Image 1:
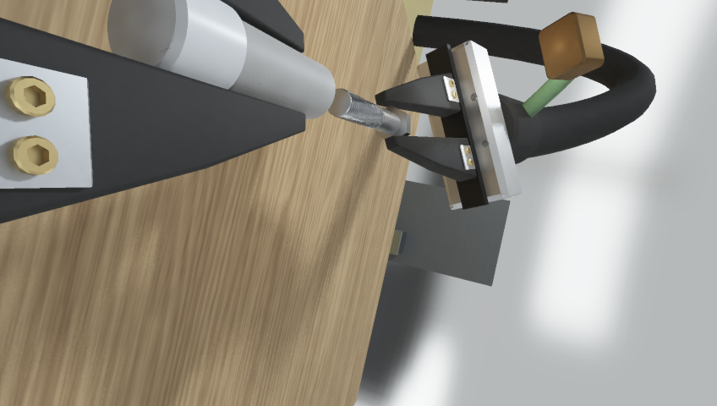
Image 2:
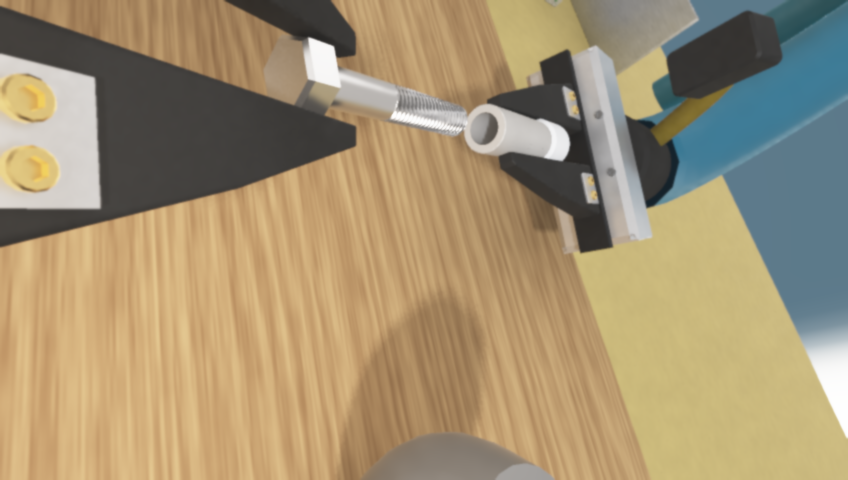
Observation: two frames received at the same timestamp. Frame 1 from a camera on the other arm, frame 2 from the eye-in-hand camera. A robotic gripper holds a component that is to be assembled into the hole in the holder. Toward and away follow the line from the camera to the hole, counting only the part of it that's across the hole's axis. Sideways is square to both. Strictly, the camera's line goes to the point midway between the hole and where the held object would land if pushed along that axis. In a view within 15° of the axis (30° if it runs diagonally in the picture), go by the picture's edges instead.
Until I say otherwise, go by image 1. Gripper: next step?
It's lined up and straight, so guide it straight in.
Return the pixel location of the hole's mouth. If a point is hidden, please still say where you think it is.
(311,91)
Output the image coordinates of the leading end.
(338,102)
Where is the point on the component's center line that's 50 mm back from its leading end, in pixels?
(380,119)
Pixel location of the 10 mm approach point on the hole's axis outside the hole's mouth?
(324,96)
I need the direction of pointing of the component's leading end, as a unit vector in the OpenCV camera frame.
[-0.40, 0.05, -0.91]
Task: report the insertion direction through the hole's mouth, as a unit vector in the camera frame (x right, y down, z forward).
[-0.40, 0.05, -0.91]
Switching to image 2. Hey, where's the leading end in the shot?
(455,120)
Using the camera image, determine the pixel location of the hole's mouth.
(483,128)
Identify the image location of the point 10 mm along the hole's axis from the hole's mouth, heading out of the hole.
(471,125)
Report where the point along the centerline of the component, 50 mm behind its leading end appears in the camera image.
(358,94)
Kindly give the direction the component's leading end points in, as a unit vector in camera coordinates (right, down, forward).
[0.61, -0.05, 0.79]
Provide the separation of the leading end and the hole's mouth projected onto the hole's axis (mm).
21.6 mm
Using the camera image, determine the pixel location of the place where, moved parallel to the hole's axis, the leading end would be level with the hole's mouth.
(484,128)
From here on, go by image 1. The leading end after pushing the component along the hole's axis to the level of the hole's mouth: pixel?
(311,91)
